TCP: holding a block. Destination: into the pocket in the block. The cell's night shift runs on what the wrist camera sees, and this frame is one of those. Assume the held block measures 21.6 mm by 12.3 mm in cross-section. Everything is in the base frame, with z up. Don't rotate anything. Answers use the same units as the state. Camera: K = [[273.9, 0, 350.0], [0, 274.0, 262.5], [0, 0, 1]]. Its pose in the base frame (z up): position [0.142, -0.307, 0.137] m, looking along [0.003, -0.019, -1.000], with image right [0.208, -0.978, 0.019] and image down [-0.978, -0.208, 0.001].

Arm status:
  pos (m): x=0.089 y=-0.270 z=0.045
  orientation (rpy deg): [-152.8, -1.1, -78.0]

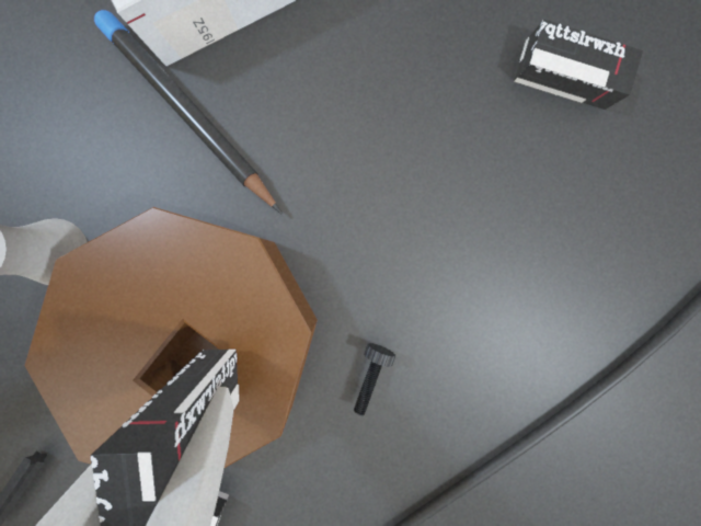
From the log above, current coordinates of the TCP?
x=0.089 y=-0.270 z=0.045
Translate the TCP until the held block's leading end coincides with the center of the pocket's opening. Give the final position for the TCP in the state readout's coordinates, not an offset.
x=0.087 y=-0.252 z=0.042
